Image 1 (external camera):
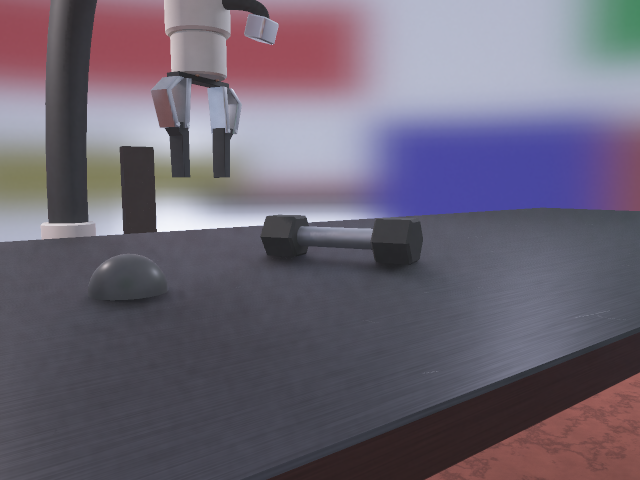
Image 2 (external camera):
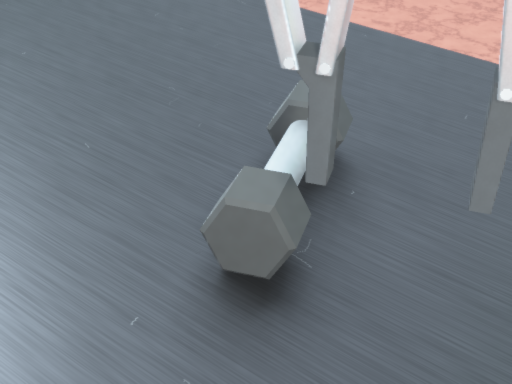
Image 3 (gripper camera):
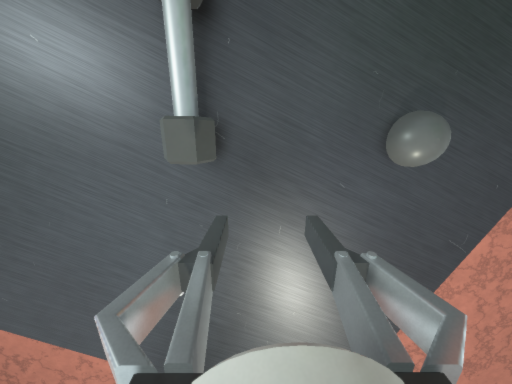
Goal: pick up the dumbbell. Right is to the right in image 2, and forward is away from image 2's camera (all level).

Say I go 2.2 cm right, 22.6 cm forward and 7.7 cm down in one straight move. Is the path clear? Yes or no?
No
